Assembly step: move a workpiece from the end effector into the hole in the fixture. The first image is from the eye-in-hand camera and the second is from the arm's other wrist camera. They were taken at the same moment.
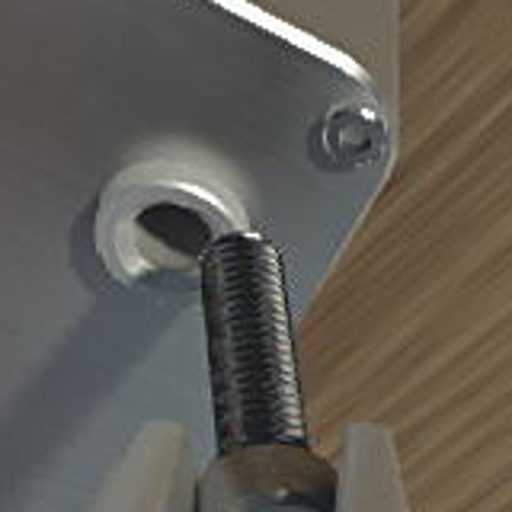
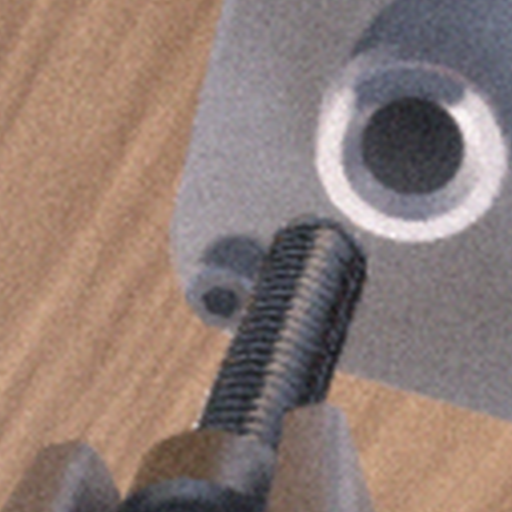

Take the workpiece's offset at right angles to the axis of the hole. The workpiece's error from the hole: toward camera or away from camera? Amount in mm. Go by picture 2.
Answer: Away from camera, 5.6 mm.

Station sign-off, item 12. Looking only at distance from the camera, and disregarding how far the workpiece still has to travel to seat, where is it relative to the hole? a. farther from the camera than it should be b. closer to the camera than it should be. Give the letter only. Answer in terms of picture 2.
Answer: a

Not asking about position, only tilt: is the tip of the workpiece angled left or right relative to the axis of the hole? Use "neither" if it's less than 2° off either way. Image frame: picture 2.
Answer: Right
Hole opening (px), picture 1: [171, 248]
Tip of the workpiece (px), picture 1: [241, 263]
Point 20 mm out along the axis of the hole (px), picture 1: [150, 391]
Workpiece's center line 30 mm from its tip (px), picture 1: [270, 505]
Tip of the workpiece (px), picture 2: [319, 259]
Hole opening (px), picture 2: [412, 157]
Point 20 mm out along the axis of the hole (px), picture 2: [402, 310]
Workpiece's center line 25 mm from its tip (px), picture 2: [241, 466]
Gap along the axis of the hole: 6.5 mm
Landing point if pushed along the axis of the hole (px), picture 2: [325, 212]
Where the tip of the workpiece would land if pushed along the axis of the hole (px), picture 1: [245, 218]

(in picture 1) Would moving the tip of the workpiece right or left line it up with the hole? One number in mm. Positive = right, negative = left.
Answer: -6.7

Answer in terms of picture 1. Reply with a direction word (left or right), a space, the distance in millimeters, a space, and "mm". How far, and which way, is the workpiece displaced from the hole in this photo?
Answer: right 6.7 mm
